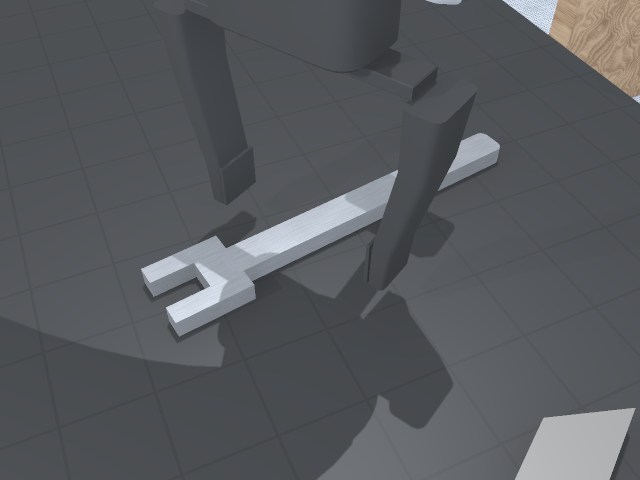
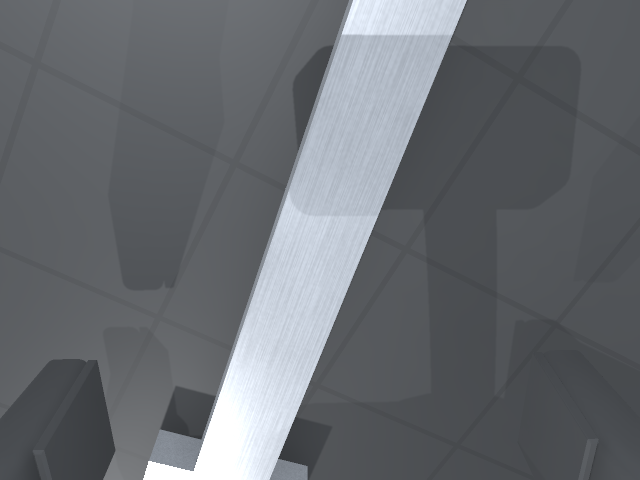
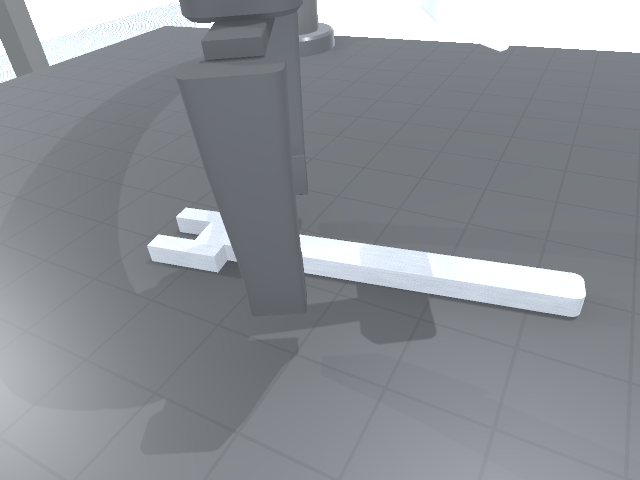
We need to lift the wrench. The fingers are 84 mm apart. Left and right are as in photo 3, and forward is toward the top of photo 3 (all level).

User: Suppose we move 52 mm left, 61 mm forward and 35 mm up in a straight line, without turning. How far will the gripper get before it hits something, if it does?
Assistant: All the way
